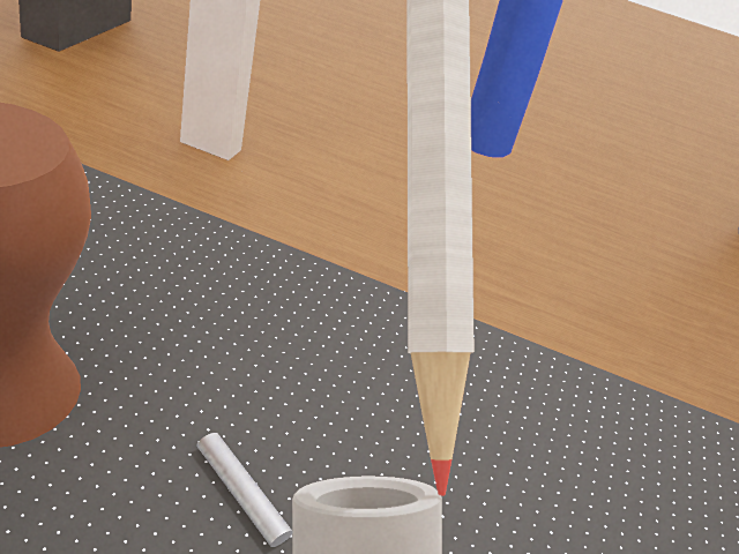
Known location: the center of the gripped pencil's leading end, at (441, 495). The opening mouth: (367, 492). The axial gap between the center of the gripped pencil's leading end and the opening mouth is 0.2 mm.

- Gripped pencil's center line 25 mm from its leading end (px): (440, 315)
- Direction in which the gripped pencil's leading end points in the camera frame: [0.00, 0.99, -0.13]
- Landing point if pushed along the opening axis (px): (441, 496)
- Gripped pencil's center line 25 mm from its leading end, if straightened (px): (440, 315)
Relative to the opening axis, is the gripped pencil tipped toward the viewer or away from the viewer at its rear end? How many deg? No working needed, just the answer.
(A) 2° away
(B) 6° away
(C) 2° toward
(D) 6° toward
B
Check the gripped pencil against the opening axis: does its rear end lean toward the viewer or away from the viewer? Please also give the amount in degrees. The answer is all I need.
6° away
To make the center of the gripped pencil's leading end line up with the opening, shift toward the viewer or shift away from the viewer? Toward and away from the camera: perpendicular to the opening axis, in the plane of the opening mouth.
Away
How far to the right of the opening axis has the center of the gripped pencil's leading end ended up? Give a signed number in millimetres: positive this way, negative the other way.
10.4
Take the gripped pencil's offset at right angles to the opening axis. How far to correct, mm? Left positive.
10.4 mm
